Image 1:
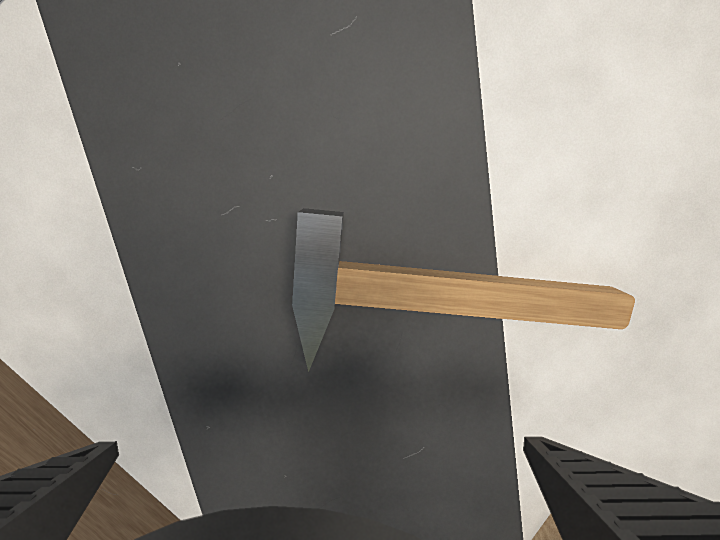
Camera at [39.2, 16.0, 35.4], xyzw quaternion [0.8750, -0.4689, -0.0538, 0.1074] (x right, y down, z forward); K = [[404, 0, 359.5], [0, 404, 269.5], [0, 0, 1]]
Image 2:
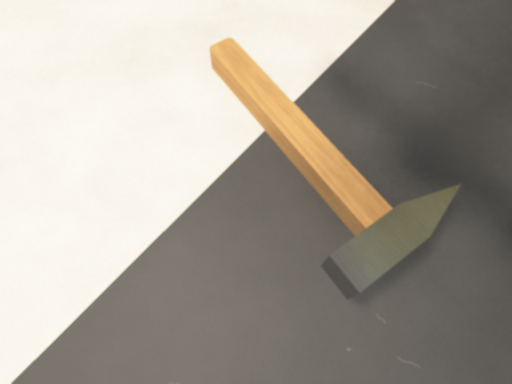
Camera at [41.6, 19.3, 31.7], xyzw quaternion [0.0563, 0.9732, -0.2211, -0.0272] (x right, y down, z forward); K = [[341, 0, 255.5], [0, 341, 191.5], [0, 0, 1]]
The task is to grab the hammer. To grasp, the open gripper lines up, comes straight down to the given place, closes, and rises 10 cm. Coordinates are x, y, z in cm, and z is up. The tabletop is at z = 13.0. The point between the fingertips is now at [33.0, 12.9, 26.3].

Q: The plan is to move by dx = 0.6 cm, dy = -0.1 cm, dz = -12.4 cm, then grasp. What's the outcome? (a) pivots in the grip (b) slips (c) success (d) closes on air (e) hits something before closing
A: e

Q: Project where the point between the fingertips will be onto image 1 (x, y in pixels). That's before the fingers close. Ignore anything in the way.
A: [348, 291]

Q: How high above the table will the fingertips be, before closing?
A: 0.9 cm
